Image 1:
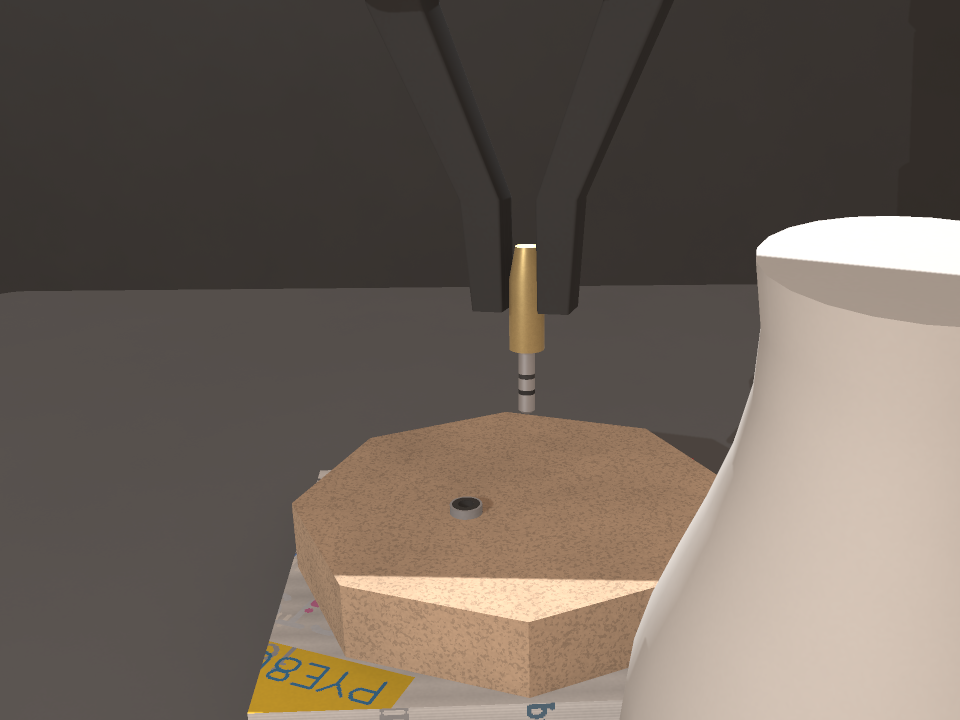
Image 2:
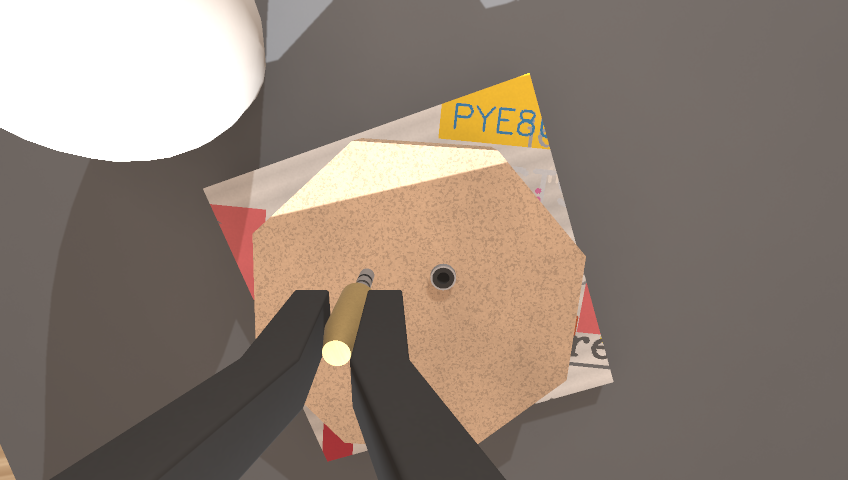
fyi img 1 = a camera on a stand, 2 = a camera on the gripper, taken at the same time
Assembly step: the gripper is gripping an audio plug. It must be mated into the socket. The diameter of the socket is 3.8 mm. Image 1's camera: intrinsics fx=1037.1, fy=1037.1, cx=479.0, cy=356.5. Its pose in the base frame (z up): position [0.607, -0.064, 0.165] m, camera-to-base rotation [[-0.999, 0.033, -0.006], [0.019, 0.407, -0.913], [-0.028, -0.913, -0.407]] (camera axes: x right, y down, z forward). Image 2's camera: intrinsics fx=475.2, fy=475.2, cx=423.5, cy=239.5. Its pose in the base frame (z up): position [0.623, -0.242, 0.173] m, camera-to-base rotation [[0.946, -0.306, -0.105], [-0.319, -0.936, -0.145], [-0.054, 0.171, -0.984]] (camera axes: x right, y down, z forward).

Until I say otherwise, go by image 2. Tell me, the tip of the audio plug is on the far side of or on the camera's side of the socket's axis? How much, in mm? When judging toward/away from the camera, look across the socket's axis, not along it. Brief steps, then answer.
Image 2: leading end at [367, 274], socket at [443, 278]
Image 1: leading end at [526, 411], socket at [466, 503]
Let g be the gap along the axis, d the offset away from image 2's camera, and s the offset to the right in image 2
s ≈ -20.1 mm
In image 2 it looks -1.5 mm out along the axis: 0.33 g + 0.92 d + 0.2 s = -1.5
In image 1 it looks 19.0 mm out along the axis: 0.89 g + 0.4 d + 0.22 s = 19.0
Solving: g = 29.9 mm, d = -8.0 mm
Final answer: camera's side, 8.0 mm
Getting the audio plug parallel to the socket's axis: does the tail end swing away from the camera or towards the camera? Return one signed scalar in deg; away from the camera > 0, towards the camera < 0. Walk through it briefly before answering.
If it were straight, the audio plug would be seen about 20° from end-on
It's seen about 23° from end-on
Its tail end leans 23 - 20 = 3° away from the camera, so its leading end points towards the camera
Final answer: -3
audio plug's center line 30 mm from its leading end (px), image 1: [526, 273]
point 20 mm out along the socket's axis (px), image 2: [444, 303]
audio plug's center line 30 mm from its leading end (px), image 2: [343, 336]
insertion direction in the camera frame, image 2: [0.03, -0.25, 0.97]
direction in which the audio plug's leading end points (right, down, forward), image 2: [0.03, -0.30, 0.95]
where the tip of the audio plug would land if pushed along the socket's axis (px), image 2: [381, 242]
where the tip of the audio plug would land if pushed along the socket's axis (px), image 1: [528, 535]
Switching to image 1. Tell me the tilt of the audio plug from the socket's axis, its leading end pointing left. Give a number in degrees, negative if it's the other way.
1
